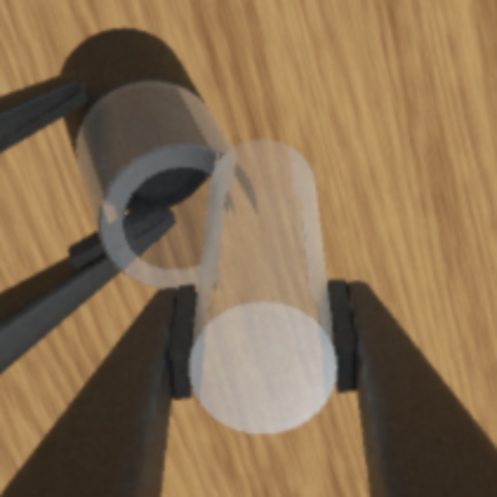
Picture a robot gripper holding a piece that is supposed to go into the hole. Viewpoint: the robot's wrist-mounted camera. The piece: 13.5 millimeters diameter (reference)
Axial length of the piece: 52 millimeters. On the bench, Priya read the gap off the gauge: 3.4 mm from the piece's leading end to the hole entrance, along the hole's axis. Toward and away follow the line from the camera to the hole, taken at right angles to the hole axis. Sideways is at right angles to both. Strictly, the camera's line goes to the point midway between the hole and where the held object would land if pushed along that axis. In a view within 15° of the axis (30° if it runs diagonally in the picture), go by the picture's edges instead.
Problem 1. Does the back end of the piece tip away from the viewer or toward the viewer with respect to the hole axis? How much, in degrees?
Toward, 10°
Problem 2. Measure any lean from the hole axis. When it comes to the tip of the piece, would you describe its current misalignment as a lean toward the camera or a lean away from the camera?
Away
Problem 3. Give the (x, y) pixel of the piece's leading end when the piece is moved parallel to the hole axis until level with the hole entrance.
[256, 177]
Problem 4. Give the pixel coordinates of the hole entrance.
[179, 219]
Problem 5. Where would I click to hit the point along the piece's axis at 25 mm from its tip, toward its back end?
[262, 259]
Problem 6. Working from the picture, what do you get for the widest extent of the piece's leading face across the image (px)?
95 px
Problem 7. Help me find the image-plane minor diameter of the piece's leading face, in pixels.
89 px
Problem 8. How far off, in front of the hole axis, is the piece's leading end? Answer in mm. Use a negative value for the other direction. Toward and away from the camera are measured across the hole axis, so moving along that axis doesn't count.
0
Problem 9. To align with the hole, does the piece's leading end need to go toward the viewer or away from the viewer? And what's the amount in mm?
0 mm
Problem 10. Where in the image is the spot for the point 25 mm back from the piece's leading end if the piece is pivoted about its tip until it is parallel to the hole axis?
[314, 275]
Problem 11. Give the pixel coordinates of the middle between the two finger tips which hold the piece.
[263, 301]
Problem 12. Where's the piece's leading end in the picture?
[262, 187]
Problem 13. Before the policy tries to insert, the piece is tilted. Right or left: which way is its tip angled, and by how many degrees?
Right, 10 degrees
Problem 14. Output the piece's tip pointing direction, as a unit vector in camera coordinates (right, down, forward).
[-0.07, -0.36, 0.93]
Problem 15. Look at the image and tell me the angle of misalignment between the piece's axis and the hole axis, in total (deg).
14°
